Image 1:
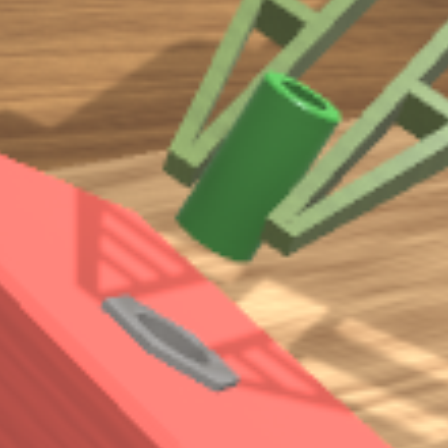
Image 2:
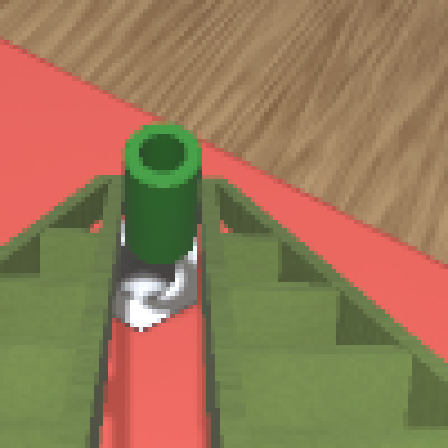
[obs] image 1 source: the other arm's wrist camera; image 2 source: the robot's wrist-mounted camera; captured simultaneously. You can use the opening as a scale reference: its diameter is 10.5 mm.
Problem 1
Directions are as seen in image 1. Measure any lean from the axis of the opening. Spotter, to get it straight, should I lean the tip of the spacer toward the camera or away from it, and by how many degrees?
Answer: Toward the camera, 6°
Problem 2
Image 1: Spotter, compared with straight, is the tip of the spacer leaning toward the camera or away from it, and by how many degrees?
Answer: Away from the camera, 6°
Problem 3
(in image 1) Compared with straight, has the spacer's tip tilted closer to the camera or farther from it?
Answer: Farther from the camera.
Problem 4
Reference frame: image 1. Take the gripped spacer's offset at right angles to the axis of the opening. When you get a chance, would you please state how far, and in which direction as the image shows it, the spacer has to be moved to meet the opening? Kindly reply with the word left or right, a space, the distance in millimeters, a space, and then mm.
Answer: right 2.8 mm
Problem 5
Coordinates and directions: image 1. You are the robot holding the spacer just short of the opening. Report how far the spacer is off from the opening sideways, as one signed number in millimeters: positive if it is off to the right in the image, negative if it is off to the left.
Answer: -2.8 mm
